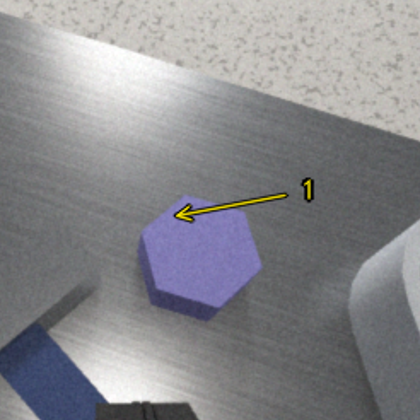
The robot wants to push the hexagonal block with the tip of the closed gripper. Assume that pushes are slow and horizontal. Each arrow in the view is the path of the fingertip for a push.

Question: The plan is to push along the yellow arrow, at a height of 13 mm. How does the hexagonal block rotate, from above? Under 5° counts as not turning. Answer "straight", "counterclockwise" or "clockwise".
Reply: counterclockwise
